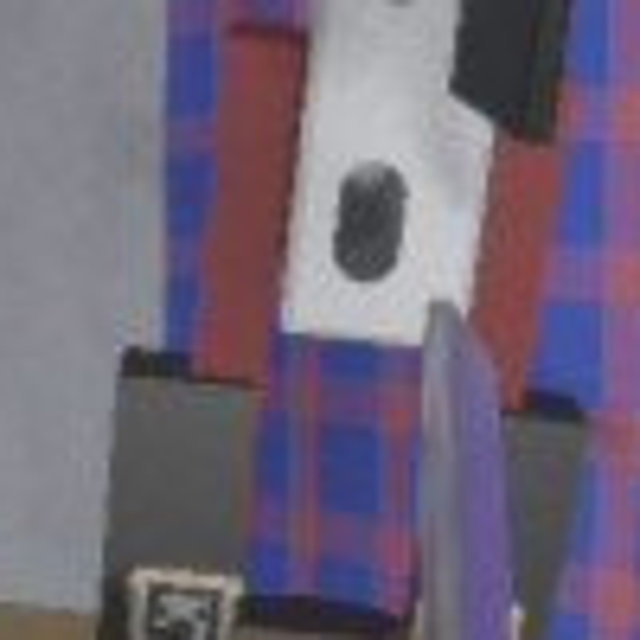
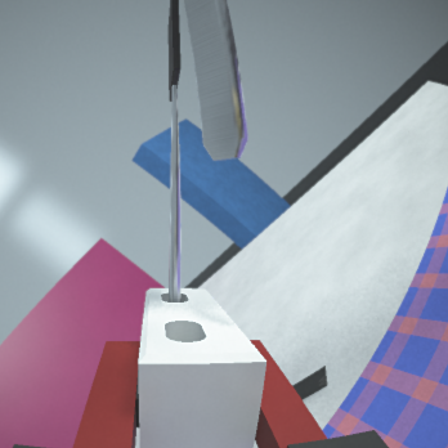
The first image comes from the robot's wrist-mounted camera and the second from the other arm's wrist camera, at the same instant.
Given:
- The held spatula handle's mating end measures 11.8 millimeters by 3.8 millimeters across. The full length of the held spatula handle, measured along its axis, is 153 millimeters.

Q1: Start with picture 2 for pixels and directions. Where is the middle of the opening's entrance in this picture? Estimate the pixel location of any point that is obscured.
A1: (184, 330)
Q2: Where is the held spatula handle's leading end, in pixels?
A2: (226, 159)
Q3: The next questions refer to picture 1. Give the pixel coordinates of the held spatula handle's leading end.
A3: (459, 331)
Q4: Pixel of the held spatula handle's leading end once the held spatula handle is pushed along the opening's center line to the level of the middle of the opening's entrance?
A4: (425, 266)
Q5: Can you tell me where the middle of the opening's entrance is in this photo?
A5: (370, 222)
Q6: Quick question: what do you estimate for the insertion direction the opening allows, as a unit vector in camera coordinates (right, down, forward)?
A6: [0.00, -0.31, 0.95]
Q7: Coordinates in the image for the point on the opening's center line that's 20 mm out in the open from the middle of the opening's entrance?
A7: (380, 247)
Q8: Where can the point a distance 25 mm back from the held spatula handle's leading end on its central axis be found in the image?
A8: (461, 406)
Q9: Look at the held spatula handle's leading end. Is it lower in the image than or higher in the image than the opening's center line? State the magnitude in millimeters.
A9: 6.1 mm lower
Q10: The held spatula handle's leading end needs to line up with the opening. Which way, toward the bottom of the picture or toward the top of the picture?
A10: Up
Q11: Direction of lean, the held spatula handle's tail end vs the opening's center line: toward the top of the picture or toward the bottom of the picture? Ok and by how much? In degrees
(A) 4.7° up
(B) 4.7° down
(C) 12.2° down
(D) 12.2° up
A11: B
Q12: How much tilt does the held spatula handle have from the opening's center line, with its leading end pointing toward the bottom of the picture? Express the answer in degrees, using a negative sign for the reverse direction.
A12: -4.7
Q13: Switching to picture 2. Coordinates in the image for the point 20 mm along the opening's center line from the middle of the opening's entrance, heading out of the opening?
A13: (186, 248)
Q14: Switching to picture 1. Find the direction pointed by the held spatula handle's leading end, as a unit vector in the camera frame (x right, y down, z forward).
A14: [0.10, -0.39, 0.92]
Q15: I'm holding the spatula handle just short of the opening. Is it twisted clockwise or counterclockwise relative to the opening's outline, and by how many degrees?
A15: Counterclockwise, 38.9 degrees.
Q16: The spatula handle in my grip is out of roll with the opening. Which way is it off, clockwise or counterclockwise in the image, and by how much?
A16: Counterclockwise, by 38.9°.
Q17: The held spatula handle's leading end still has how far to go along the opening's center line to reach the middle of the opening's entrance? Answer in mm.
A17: 40.4 mm
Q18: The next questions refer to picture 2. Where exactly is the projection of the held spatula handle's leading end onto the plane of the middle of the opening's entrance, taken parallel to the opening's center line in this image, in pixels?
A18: (222, 336)
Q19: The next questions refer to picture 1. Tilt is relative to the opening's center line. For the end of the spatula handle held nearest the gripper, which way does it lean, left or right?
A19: left
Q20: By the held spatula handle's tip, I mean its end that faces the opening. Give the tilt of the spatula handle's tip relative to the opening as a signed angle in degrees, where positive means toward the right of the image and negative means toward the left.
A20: +6.0°
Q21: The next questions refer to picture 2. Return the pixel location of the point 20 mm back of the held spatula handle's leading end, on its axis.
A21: (217, 76)
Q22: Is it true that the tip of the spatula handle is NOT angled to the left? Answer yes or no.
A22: yes
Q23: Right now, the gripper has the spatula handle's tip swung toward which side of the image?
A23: Right
